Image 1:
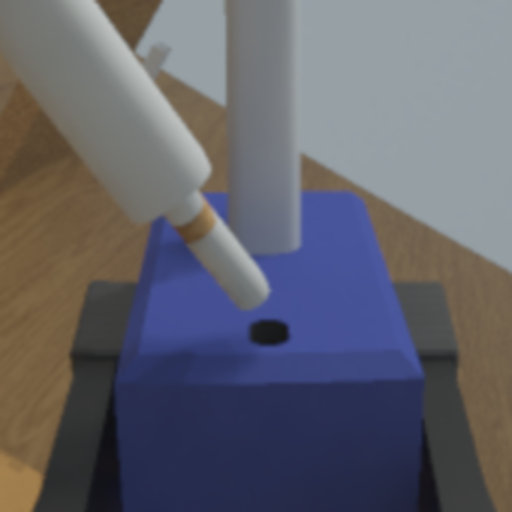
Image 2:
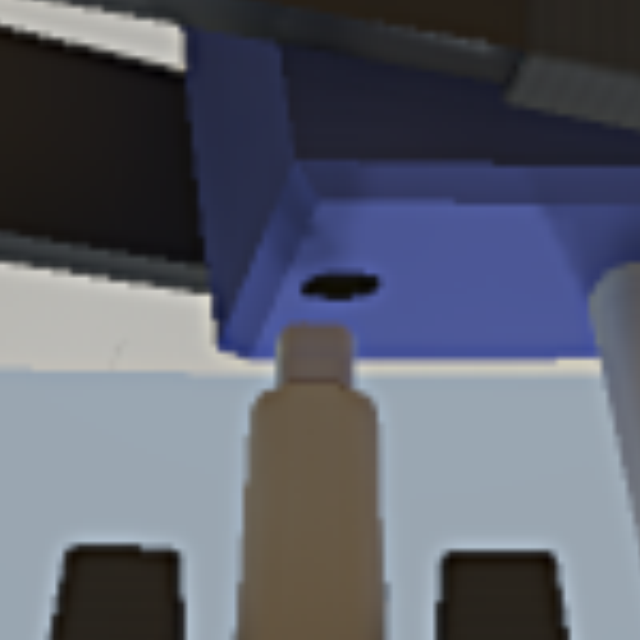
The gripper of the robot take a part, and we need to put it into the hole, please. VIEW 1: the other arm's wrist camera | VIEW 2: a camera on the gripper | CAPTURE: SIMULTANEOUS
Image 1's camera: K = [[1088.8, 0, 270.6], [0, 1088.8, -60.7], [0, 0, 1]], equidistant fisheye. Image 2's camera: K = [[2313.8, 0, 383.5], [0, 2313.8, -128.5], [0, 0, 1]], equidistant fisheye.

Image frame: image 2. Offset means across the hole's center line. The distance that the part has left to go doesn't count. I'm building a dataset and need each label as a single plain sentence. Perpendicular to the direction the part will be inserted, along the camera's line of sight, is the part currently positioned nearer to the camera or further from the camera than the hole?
It is positioned nearer to the camera.
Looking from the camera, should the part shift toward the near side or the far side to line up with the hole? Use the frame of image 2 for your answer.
Far side
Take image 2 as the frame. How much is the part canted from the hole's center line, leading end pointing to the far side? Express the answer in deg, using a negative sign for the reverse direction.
34.2
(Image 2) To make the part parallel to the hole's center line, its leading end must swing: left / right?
left
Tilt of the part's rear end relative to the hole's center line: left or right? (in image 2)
left
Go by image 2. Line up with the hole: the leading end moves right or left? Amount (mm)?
right, 2.7 mm
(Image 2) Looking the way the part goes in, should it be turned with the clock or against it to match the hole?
With it
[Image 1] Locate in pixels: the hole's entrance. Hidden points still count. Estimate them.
(268, 332)
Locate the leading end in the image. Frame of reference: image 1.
(250, 291)
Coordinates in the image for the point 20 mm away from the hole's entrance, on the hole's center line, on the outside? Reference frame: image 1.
(267, 152)
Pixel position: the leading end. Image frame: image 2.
(315, 341)
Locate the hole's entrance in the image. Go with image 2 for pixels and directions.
(340, 286)
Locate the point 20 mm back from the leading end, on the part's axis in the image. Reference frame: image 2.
(313, 468)
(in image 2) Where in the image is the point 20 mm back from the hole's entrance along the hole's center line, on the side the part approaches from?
(373, 501)
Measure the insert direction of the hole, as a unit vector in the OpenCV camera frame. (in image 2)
[-0.14, -0.76, 0.63]
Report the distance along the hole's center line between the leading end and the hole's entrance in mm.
6.3 mm
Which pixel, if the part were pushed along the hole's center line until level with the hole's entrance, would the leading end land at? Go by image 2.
(306, 274)
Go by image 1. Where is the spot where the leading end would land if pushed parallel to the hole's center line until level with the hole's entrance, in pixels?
(251, 346)
